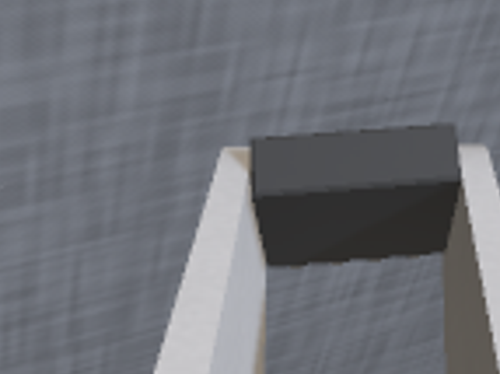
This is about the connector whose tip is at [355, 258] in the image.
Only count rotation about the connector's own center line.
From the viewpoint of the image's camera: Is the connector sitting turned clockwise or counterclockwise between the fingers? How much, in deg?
Counterclockwise, 4 deg

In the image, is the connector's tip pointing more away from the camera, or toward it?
Away

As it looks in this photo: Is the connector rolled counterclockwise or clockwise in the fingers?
Counterclockwise
